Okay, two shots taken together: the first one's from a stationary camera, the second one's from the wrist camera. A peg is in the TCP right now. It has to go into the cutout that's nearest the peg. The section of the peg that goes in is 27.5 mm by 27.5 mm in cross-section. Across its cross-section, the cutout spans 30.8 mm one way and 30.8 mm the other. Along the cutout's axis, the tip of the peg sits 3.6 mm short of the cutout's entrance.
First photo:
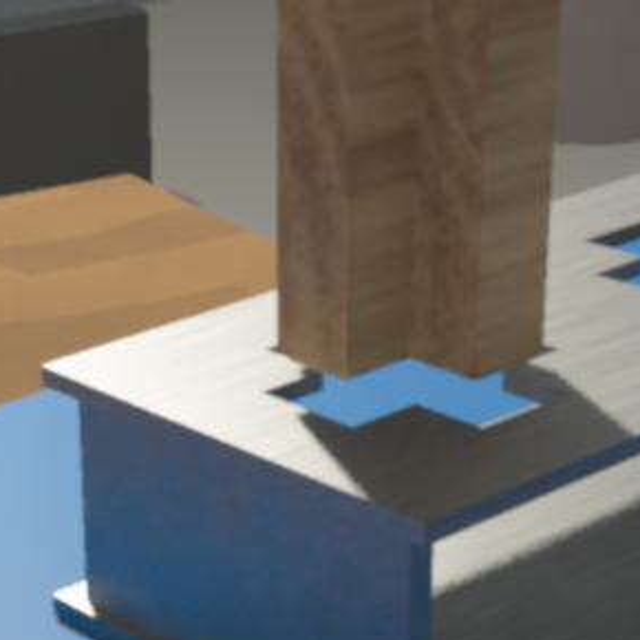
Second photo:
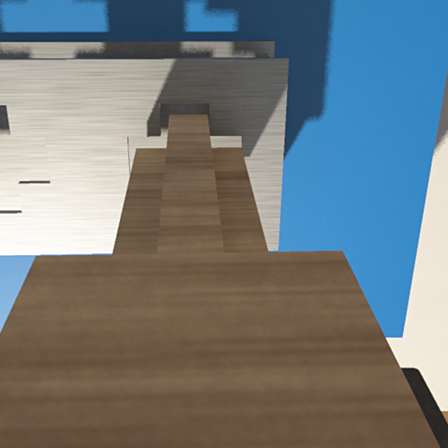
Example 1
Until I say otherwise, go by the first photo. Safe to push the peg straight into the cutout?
Yes. It's lined up and straight, so push it straight in.
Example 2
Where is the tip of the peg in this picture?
(406, 340)
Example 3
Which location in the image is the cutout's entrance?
(412, 370)
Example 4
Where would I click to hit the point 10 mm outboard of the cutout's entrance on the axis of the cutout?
(415, 278)
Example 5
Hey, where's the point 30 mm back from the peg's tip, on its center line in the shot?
(414, 51)
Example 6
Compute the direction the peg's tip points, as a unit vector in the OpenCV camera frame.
[0.05, 0.91, 0.42]
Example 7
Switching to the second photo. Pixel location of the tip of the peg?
(189, 163)
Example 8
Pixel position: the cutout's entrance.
(185, 159)
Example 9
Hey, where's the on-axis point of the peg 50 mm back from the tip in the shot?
(190, 252)
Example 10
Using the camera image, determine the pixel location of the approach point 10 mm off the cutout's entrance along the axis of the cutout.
(185, 172)
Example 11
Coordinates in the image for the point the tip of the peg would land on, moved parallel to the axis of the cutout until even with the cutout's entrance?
(189, 159)
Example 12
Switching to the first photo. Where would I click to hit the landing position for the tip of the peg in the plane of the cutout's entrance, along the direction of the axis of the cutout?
(406, 372)
